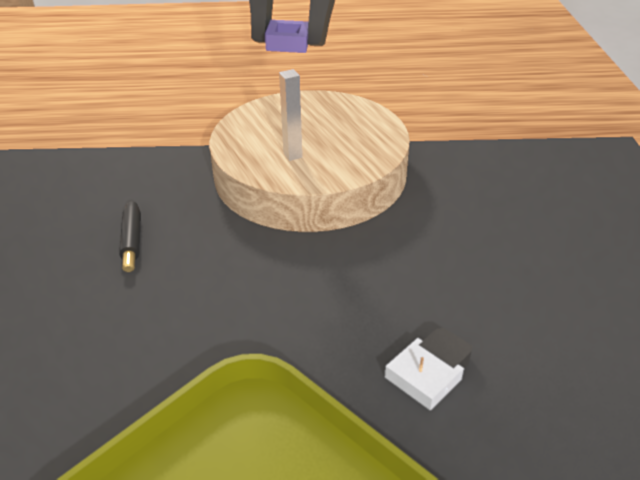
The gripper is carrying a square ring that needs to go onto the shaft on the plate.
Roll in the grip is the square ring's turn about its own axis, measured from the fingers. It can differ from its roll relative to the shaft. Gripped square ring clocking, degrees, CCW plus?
+13.4°

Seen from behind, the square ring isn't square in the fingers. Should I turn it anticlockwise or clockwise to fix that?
clockwise

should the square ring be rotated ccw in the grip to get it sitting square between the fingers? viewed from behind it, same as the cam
no

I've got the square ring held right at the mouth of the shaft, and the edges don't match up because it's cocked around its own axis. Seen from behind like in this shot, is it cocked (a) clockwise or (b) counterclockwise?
a

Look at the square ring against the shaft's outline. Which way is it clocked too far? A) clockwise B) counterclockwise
A

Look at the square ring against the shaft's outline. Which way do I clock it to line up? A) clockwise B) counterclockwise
B
